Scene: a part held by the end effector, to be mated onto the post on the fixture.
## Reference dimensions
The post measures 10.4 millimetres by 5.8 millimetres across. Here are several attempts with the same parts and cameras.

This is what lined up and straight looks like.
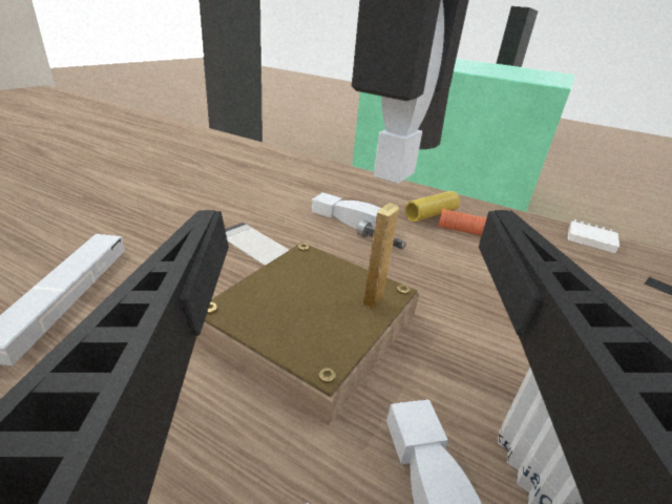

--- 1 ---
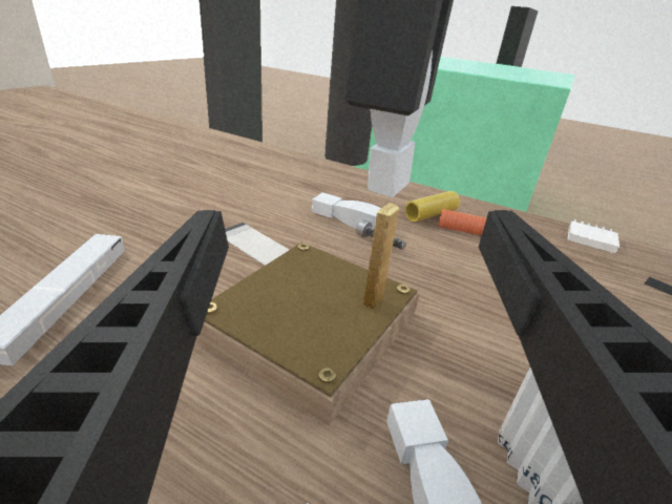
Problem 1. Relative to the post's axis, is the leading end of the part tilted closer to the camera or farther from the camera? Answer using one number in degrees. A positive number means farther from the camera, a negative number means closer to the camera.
5
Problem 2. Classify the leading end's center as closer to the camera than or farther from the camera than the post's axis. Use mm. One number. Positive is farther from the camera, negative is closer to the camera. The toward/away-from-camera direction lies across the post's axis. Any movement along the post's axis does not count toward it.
-3.8
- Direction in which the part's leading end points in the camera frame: [-0.02, 0.81, 0.59]

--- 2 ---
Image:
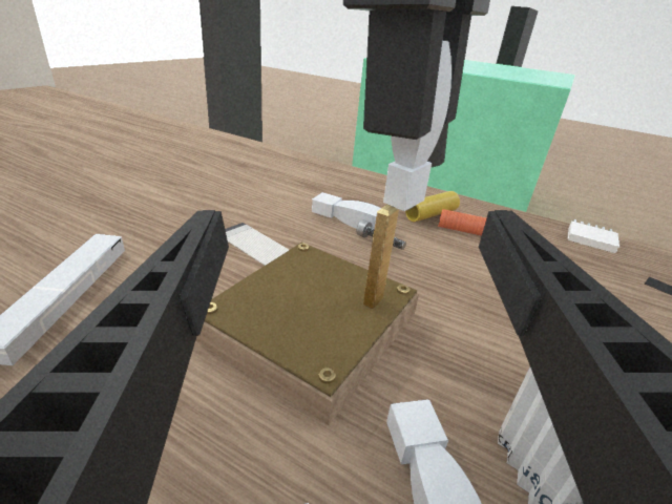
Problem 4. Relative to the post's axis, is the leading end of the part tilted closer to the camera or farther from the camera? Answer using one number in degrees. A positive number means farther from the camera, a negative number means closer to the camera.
2
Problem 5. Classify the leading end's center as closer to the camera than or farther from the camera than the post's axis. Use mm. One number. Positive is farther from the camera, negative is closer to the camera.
6.5
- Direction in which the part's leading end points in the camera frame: [-0.06, 0.83, 0.55]

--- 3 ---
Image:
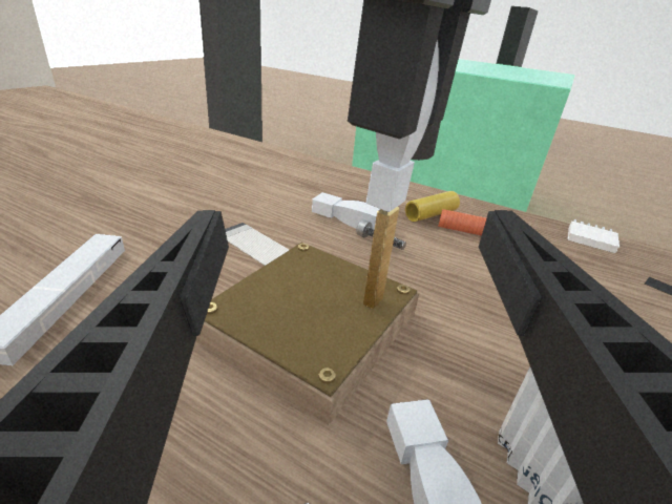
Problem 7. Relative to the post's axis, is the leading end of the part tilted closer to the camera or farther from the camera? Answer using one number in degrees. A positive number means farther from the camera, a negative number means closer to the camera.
0
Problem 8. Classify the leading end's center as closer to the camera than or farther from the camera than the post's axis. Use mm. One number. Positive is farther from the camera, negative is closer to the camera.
-0.9
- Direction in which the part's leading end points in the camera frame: [-0.12, 0.84, 0.53]

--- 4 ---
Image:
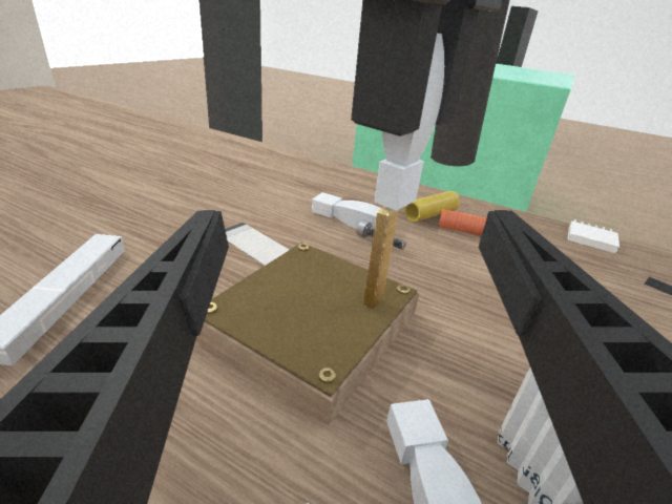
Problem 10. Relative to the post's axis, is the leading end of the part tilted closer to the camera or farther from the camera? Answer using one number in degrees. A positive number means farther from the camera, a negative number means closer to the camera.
0
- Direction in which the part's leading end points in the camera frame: [-0.08, 0.85, 0.52]

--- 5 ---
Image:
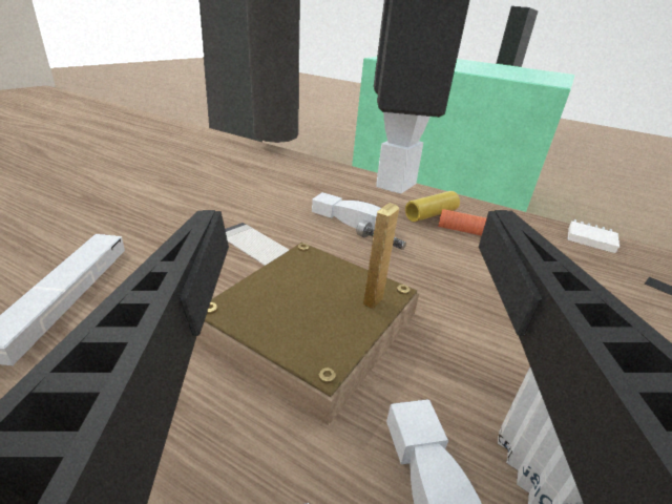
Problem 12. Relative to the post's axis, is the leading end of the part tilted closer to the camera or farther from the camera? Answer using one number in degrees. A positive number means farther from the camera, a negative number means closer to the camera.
-2
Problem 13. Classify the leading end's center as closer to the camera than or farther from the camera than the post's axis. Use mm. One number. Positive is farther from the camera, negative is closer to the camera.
-0.9
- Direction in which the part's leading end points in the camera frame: [-0.08, 0.87, 0.49]

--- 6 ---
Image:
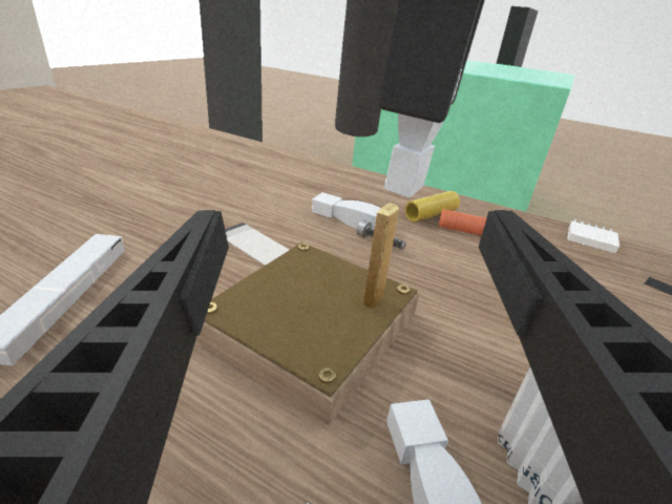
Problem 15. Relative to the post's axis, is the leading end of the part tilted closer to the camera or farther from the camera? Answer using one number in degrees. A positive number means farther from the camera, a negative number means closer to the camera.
1
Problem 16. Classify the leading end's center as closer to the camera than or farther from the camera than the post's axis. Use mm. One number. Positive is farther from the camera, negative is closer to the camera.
-2.2
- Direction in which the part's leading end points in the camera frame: [-0.14, 0.82, 0.55]

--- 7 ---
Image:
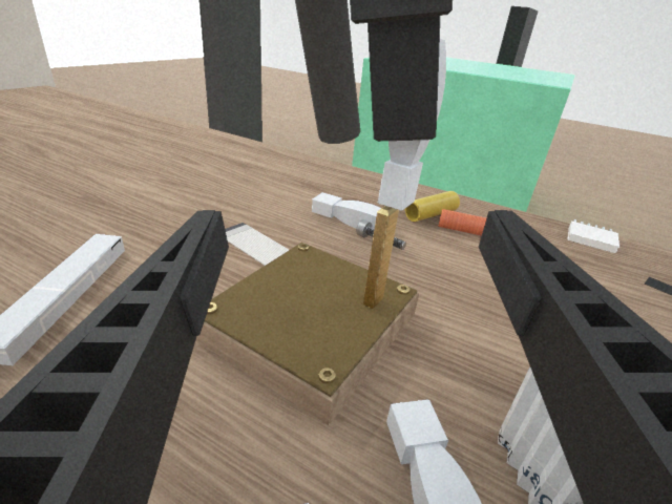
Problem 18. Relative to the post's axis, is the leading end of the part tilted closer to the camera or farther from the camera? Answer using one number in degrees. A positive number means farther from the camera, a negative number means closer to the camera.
-5
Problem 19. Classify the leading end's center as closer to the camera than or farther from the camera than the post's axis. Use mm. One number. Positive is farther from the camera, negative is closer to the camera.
2.2
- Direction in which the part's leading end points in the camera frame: [-0.13, 0.89, 0.44]
